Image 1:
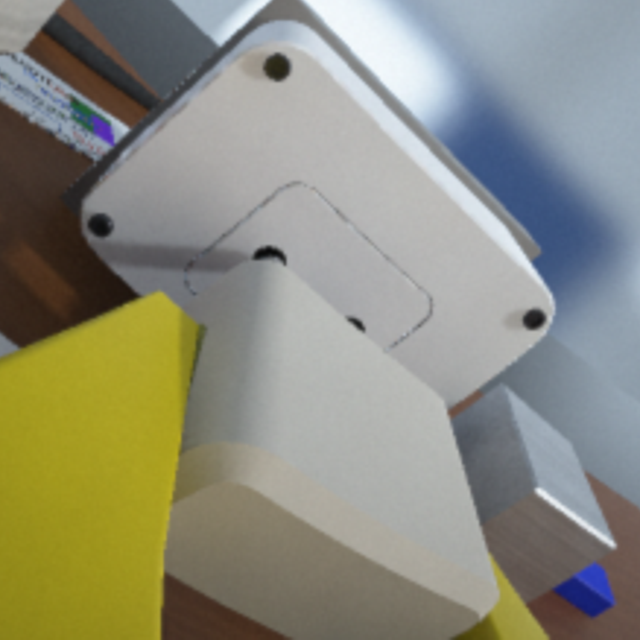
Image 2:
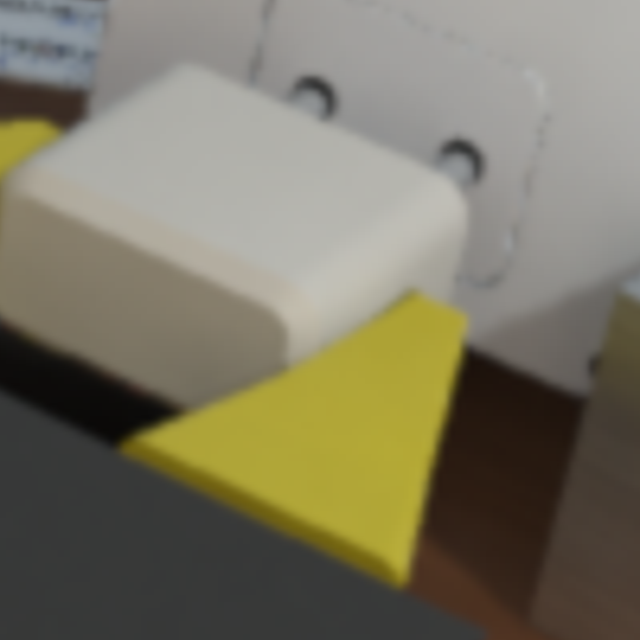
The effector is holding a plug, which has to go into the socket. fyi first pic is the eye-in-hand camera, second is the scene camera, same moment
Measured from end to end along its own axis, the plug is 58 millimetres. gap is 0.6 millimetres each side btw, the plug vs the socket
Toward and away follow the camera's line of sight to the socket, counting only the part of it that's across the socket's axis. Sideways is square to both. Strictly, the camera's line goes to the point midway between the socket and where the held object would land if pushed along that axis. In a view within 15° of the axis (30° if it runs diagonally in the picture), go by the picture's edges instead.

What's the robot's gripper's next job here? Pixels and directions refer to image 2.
It's lined up and straight, so guide it straight in.
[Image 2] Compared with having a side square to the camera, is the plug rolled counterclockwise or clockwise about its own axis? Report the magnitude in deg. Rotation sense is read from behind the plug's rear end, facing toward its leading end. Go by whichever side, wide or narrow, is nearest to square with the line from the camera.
Counterclockwise, 35°
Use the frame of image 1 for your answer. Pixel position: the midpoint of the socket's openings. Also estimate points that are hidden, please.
(309, 297)
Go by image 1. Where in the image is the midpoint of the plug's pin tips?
(312, 303)
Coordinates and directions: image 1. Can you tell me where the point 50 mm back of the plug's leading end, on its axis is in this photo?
(312, 534)
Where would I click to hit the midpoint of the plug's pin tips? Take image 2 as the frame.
(385, 135)
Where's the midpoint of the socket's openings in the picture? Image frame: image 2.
(387, 130)
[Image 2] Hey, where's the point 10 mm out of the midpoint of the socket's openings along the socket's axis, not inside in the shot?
(347, 158)
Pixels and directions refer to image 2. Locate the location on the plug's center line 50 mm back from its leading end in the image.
(172, 286)
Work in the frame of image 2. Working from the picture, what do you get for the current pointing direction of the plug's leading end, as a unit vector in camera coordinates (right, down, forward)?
[0.60, -0.25, 0.76]
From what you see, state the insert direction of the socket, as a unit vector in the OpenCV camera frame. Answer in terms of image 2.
[0.60, -0.26, 0.76]
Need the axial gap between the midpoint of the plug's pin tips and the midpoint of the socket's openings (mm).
1.6 mm
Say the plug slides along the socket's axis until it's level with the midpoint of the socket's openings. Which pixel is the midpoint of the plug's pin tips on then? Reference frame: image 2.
(391, 131)
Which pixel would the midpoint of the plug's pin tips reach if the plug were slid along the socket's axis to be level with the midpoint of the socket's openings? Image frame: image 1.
(312, 298)
